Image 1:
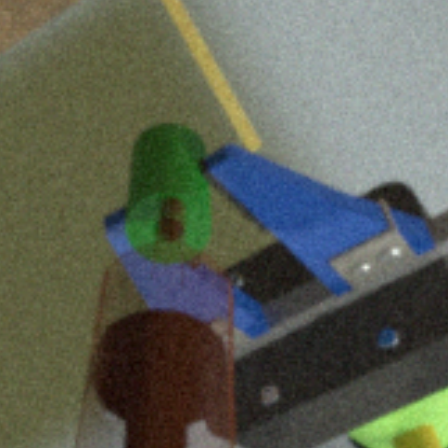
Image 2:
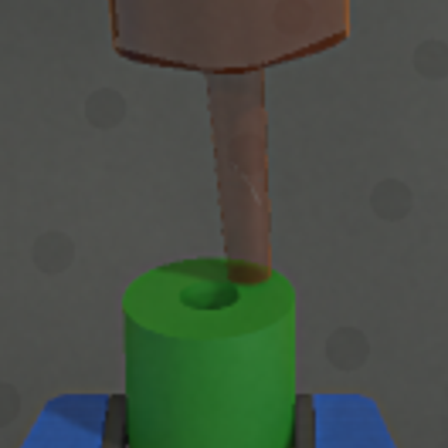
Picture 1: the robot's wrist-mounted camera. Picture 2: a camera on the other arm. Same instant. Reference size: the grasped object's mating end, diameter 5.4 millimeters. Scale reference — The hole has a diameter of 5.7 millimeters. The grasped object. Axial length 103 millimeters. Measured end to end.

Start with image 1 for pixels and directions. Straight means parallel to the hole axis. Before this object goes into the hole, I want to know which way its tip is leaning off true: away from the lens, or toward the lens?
Toward the lens

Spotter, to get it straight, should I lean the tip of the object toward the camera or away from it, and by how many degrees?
Away from the camera, 2.7°

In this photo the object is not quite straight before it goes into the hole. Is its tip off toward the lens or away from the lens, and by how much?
Toward the lens, 2.7°

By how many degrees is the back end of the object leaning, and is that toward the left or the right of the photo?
2.2°, toward the left.

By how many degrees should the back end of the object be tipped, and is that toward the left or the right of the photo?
2.2°, toward the right.

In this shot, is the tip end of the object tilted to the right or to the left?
It's tilted to the right.

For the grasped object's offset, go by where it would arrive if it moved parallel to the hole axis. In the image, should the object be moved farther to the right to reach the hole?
No

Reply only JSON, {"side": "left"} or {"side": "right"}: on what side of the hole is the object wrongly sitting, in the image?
{"side": "right"}

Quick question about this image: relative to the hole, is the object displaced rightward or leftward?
It's displaced rightward.

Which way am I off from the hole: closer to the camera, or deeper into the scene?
Closer to the camera.

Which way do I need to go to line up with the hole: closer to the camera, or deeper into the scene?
Deeper into the scene.

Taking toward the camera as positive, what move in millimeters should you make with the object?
-5 mm
